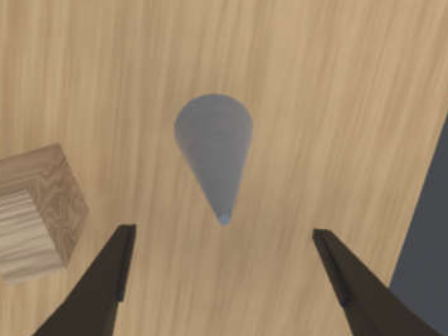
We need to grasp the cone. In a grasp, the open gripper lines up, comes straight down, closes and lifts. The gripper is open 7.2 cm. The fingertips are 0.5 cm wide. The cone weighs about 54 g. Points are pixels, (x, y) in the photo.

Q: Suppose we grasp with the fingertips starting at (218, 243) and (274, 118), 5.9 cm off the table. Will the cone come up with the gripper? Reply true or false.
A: false
